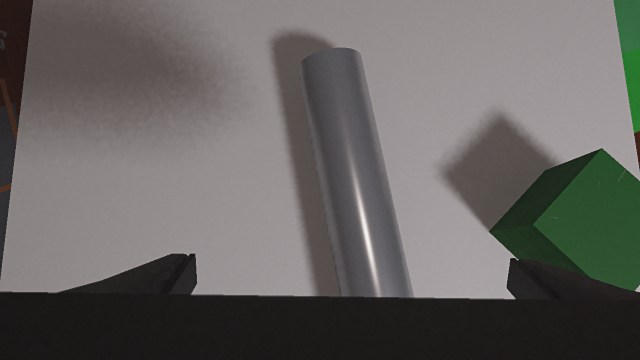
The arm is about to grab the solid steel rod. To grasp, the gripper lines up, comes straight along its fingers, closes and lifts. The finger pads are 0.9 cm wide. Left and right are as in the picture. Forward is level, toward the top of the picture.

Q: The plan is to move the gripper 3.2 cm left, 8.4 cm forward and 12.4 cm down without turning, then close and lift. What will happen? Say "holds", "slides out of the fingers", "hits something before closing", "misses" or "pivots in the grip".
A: hits something before closing

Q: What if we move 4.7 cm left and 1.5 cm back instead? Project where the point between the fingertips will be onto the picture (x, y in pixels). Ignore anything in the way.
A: (176, 327)

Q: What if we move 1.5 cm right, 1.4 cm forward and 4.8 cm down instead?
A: (380, 229)

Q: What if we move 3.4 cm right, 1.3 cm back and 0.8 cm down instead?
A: (471, 317)

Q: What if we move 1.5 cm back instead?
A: (353, 327)
